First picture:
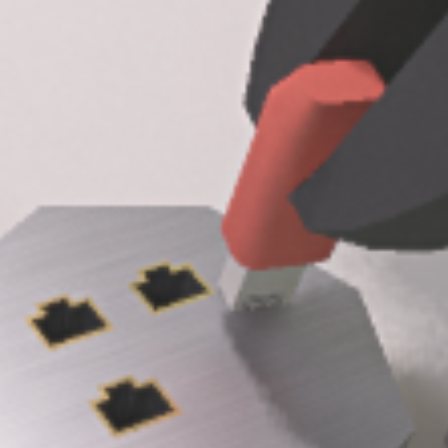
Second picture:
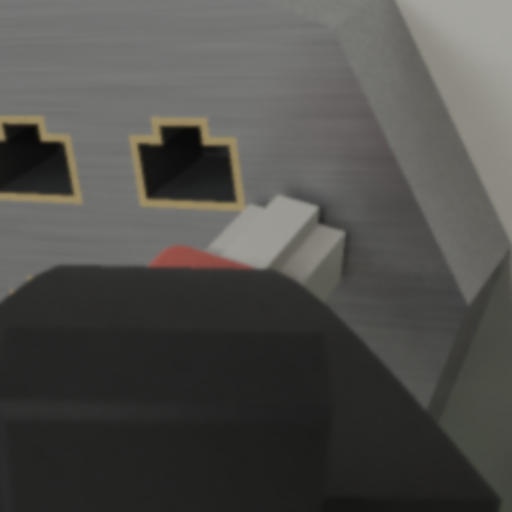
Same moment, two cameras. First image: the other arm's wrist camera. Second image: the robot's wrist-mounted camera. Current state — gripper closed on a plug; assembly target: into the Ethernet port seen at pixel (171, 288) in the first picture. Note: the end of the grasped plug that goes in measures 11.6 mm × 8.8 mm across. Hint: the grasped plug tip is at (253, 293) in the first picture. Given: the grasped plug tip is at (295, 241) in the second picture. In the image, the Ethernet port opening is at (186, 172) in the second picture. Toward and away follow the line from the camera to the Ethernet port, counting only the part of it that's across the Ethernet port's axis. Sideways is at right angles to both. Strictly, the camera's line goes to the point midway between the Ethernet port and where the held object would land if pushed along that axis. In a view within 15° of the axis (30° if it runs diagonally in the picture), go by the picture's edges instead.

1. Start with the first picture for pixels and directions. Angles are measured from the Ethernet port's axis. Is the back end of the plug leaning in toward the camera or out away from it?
toward
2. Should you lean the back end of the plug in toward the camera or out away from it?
away
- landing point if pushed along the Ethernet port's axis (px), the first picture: (253, 295)
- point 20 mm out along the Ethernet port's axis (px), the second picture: (98, 239)
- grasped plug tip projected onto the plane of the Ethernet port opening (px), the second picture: (297, 239)
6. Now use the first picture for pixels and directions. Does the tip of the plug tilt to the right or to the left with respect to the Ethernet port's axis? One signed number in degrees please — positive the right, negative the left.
-3
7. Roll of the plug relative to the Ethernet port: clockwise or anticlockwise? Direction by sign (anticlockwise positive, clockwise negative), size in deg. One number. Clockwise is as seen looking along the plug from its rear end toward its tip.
-14
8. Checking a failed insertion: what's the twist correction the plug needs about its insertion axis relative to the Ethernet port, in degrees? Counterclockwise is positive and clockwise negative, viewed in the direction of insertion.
14°
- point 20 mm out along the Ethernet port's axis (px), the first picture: (192, 208)
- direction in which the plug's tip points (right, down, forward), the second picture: [0.47, -0.53, 0.70]
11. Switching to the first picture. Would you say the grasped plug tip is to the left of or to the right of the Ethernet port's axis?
right
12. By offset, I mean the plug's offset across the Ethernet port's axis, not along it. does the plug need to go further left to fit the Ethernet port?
yes
